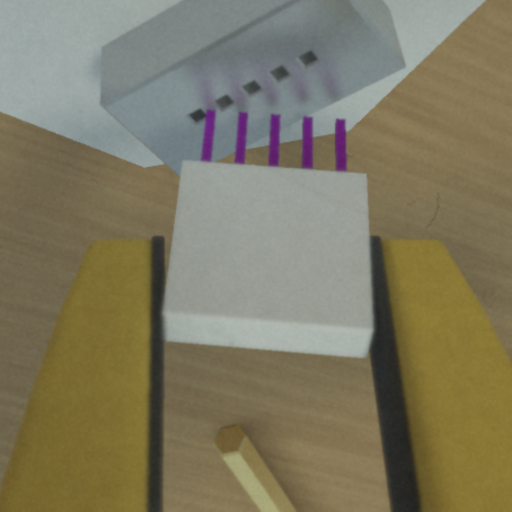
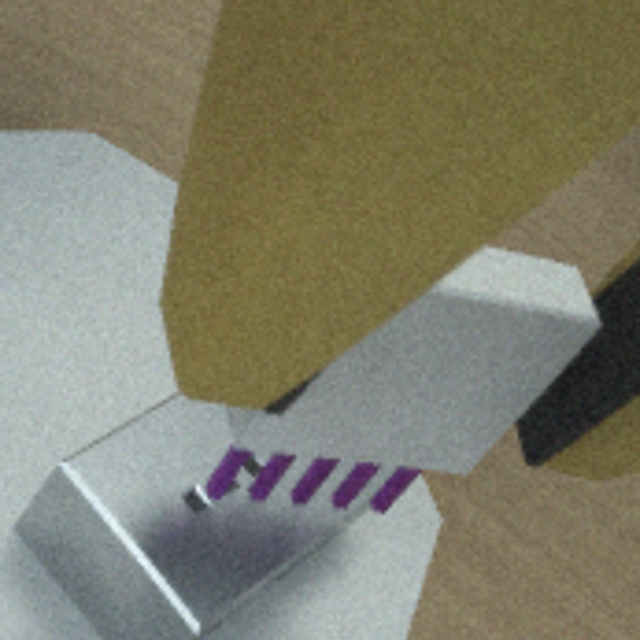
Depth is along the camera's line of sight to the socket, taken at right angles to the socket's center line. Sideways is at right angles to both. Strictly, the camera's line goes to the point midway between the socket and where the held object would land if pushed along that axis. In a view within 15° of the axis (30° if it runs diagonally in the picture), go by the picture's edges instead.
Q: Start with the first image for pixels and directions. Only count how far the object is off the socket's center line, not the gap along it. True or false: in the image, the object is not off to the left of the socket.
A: True

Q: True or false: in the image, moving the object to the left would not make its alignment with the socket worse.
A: True

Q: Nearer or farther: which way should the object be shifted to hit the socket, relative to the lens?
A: Nearer

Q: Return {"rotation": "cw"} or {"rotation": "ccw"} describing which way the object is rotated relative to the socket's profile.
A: {"rotation": "cw"}

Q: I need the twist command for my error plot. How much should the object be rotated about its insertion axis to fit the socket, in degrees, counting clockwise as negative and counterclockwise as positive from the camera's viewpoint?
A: 36°

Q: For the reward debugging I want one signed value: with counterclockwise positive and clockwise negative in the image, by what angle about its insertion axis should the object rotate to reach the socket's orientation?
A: 36°

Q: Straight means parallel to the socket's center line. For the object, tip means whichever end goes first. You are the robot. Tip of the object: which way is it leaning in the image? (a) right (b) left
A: a

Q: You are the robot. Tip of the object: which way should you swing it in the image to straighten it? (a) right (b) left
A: b
